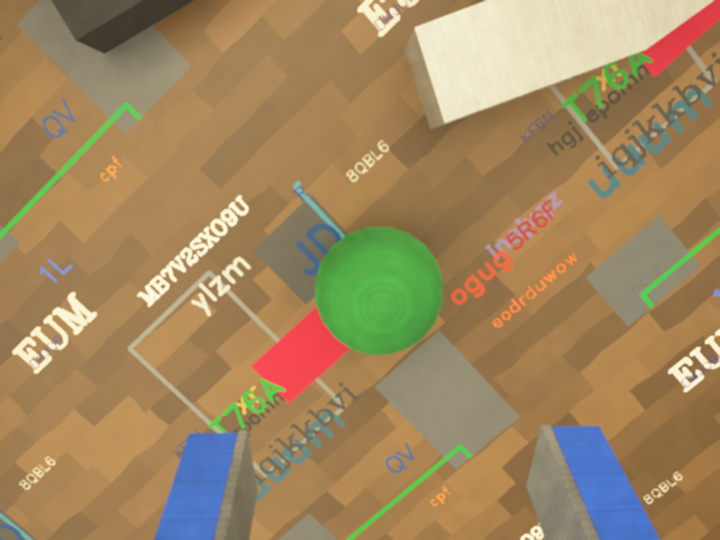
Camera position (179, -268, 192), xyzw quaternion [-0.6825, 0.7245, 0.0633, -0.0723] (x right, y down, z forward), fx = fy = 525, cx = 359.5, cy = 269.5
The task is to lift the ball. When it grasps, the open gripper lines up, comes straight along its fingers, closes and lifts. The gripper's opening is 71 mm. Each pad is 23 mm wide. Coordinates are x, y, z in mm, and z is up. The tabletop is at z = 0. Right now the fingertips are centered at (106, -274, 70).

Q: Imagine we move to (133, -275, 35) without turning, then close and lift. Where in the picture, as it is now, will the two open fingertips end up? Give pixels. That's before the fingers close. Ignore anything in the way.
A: (266, 320) and (495, 317)

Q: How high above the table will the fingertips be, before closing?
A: 35 mm

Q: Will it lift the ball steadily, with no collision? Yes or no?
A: No

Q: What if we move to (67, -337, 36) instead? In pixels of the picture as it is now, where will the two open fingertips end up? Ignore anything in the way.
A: (473, 501) and (684, 497)

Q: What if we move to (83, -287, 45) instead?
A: (315, 483) and (544, 478)

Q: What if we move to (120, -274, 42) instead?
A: (266, 369) and (501, 365)

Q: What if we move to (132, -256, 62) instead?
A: (177, 357) and (452, 353)

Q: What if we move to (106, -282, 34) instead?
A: (296, 397) and (516, 393)

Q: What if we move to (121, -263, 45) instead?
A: (225, 372) and (466, 368)

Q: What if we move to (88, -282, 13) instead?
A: (306, 421) and (500, 417)
